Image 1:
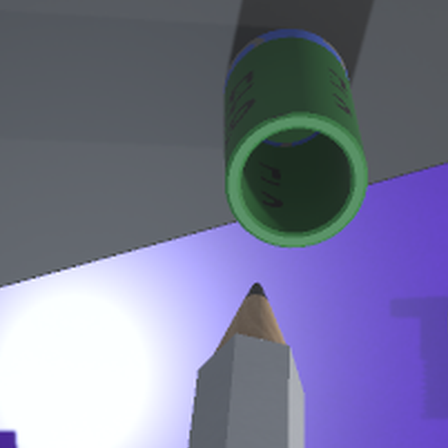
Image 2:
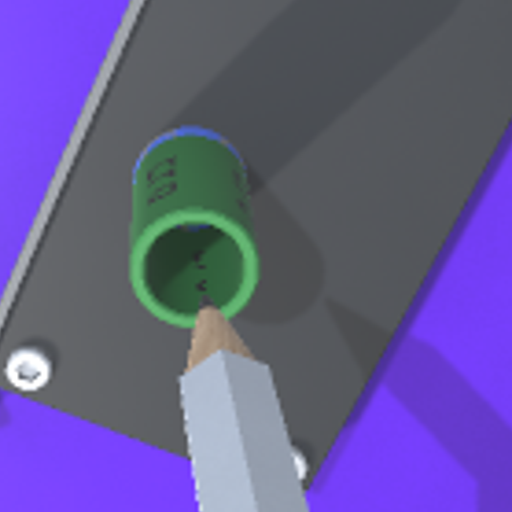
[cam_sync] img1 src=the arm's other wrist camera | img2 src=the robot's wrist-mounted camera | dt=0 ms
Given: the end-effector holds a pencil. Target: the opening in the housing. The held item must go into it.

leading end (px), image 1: (256, 286)
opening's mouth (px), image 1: (296, 182)
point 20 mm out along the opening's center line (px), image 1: (303, 251)
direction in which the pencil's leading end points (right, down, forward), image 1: [0.14, -0.49, 0.86]
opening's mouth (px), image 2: (195, 270)
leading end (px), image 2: (205, 298)
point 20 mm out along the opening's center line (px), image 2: (198, 338)
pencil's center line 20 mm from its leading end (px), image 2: (222, 378)
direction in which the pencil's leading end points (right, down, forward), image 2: [-0.05, -0.55, 0.84]
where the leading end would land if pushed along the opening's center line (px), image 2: (200, 227)
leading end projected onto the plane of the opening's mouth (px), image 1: (253, 209)
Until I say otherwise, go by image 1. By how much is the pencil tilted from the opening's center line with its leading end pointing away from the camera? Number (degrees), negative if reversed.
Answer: 2.7
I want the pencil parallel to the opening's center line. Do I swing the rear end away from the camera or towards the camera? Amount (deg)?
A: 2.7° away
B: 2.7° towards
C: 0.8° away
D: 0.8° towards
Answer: A
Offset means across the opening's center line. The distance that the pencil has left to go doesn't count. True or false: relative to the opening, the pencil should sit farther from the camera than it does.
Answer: False
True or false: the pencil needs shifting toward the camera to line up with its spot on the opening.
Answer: True
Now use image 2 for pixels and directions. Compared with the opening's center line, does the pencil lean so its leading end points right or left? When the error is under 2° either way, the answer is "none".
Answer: left
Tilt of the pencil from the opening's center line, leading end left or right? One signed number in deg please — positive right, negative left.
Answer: -3.5
